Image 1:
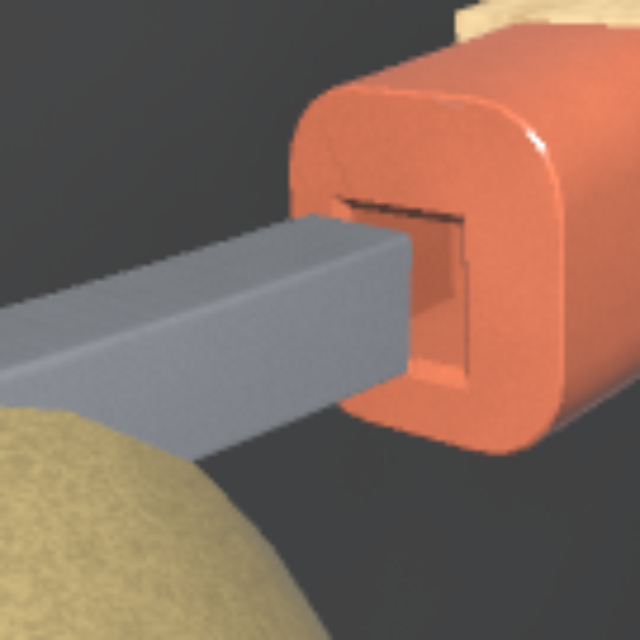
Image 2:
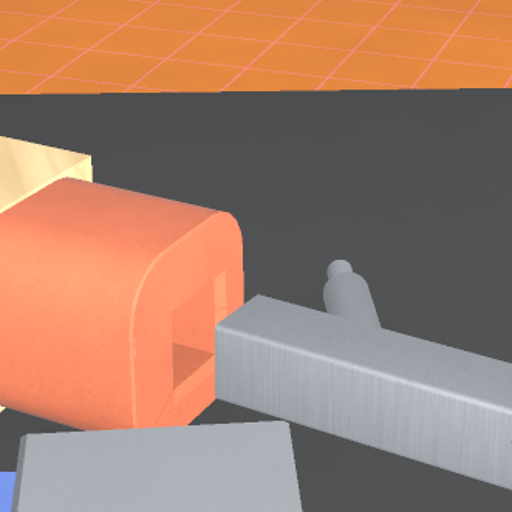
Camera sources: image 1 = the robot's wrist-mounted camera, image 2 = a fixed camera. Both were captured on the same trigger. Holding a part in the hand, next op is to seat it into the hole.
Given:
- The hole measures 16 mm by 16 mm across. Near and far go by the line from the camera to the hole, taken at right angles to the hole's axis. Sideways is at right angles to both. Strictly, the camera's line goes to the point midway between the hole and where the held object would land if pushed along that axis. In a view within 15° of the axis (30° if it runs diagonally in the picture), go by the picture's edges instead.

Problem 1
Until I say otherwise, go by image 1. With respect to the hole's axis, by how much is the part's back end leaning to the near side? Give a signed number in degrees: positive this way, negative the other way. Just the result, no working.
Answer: 1
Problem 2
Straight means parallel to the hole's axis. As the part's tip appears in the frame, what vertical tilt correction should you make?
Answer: Tip tilted up
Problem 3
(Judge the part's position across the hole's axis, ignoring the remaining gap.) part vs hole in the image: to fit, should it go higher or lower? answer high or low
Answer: low
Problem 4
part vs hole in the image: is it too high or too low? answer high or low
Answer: high
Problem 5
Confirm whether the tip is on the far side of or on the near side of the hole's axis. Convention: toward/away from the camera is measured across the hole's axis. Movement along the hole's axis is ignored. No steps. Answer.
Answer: Near side
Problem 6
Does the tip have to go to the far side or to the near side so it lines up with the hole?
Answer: Far side
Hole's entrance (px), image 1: [399, 291]
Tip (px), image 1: [356, 292]
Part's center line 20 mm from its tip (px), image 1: [223, 341]
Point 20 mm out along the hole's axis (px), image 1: [276, 347]
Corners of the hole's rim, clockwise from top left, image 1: [342, 211], [453, 229], [456, 373], [347, 348]
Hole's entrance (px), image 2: [200, 337]
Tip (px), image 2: [238, 345]
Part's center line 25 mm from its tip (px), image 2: [360, 381]
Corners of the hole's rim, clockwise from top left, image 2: [176, 317], [221, 280], [222, 355], [178, 394]
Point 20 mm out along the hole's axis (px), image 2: [296, 362]
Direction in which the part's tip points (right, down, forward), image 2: [-0.88, -0.19, 0.43]
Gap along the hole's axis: 9.8 mm
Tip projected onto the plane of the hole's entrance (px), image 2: [191, 333]
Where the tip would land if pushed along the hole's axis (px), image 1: [414, 266]
